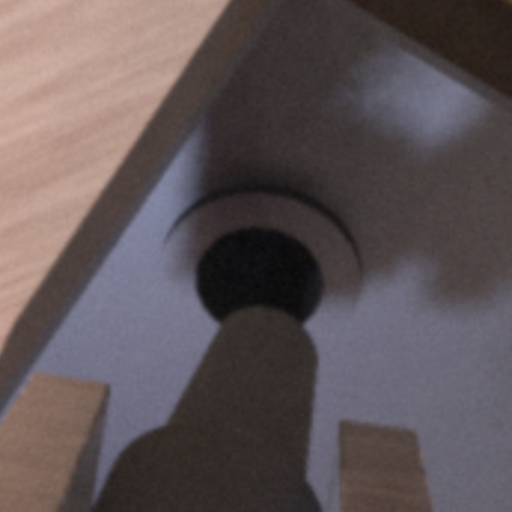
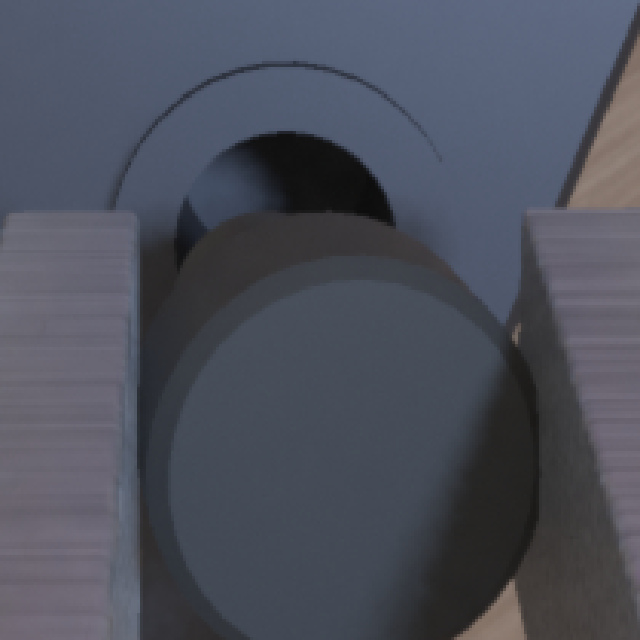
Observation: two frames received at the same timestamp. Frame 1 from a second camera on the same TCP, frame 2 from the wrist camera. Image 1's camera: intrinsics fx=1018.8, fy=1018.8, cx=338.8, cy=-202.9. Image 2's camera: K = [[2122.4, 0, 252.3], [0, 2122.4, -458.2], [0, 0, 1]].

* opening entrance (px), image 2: (286, 245)
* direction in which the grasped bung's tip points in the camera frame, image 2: [-0.15, 0.08, 0.99]
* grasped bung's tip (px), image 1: (265, 353)
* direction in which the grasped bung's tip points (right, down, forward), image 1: [0.16, -0.21, 0.96]
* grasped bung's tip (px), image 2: (262, 303)
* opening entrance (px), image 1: (259, 283)
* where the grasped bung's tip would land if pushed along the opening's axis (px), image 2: (258, 259)

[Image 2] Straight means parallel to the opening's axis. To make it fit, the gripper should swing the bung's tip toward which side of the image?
Right
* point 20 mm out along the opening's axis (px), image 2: (297, 325)
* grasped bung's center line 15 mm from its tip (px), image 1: (229, 470)
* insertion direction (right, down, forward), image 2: [-0.02, 0.09, 1.00]
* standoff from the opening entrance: 12 mm
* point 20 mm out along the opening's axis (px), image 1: (236, 422)
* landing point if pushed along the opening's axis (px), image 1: (276, 279)

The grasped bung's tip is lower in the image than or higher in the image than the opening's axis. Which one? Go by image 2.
lower

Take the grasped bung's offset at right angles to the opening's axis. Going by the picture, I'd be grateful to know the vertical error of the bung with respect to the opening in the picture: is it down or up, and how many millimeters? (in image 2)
Down, 1 mm
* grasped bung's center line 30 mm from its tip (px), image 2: (351, 467)

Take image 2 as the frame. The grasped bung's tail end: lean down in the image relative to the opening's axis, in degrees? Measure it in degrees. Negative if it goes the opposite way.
+1

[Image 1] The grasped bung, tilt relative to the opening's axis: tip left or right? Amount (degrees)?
right, 7°
